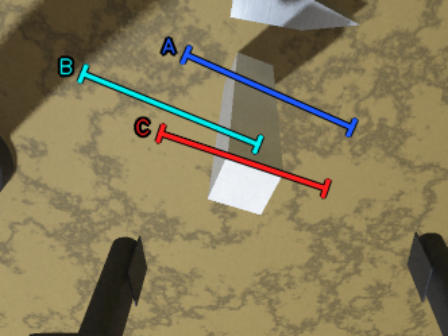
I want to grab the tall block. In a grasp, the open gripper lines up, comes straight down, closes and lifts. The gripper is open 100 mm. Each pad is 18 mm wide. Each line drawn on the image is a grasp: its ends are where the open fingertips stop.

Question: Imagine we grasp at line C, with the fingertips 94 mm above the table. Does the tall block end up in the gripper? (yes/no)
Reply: yes
